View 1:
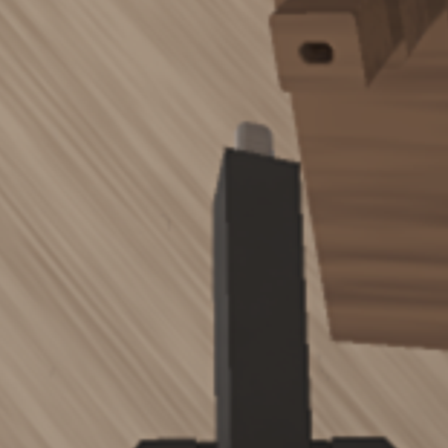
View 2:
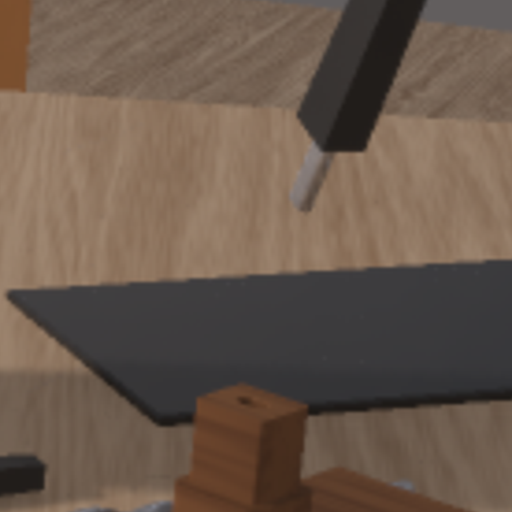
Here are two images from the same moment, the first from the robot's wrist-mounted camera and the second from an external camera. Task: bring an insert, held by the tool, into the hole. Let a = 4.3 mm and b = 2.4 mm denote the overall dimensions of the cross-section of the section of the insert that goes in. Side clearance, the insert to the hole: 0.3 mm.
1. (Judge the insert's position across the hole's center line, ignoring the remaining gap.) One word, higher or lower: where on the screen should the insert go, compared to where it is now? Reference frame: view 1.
lower

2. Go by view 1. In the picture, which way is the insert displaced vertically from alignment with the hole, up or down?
Up

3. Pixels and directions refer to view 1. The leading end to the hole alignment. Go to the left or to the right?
Left

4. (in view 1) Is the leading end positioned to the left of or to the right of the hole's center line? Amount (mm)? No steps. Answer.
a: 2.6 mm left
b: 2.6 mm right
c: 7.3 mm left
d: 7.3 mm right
b

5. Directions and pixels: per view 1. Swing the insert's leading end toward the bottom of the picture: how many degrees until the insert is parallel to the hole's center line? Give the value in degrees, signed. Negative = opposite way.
0.2

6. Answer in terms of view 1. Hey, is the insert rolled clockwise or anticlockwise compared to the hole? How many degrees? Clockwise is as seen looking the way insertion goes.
22.0° clockwise

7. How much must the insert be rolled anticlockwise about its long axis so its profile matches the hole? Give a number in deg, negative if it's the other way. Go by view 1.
22.0

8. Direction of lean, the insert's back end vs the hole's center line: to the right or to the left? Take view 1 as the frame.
Right

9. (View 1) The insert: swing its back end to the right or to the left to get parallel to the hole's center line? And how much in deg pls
22.6° left
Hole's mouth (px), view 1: [316, 52]
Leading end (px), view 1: [254, 132]
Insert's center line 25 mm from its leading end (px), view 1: [258, 255]
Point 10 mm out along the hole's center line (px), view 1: [291, 82]
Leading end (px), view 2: [299, 203]
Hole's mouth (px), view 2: [252, 402]
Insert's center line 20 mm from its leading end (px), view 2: [351, 83]
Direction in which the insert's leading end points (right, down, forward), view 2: [-0.25, 0.67, 0.70]
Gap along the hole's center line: 29.4 mm
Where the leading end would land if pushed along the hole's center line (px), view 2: [278, 404]
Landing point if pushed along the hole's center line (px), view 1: [335, 37]
